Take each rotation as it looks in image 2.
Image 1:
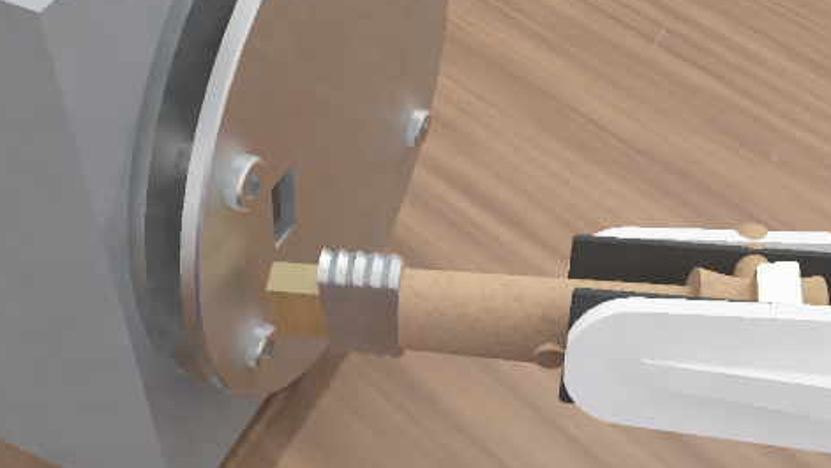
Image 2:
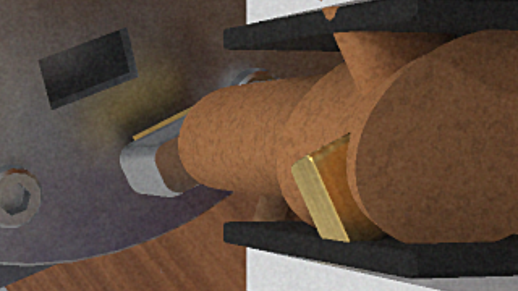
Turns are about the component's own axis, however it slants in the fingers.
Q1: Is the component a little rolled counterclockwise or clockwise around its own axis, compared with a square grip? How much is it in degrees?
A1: Counterclockwise, 26 deg
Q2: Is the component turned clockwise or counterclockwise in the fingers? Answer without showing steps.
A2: Counterclockwise
